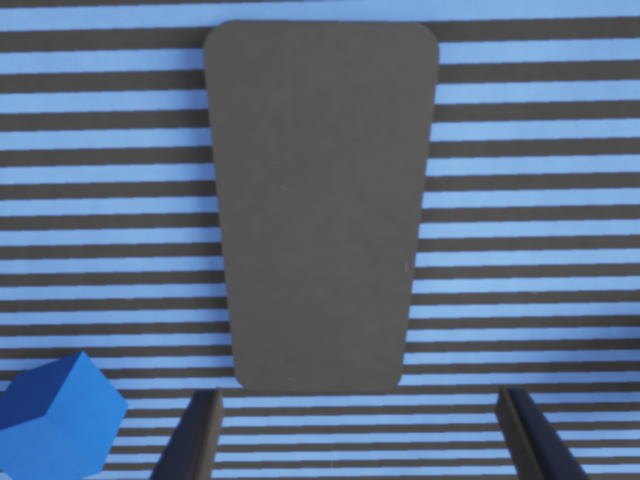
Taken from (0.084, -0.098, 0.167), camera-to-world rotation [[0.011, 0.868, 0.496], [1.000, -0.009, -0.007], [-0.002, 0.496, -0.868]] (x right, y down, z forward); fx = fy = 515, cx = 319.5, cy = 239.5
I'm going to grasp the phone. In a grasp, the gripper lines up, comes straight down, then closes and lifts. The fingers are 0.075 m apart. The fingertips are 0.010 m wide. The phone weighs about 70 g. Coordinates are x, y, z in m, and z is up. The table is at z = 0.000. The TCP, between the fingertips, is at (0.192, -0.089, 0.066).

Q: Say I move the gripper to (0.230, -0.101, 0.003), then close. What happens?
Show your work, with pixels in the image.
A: Open fingertips: (227, 348) and (407, 347)
Their height above the table: 0.003 m
Way in: clear.
The fingers overlap it by 0.006 m from their tips.
Width at the pads: 0.069 m
Once gripped, the pads press on it head-on.
Weight: about 70 g
Center of mass: (319, 237), 0.054 m horizontally from the middle of where it's gripped
The pads can hold that.
Answer: It's held firmly, and lifts cleanly.

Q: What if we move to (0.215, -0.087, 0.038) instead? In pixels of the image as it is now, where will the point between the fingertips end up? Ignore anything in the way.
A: (356, 384)

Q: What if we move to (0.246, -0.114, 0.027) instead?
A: (285, 421)
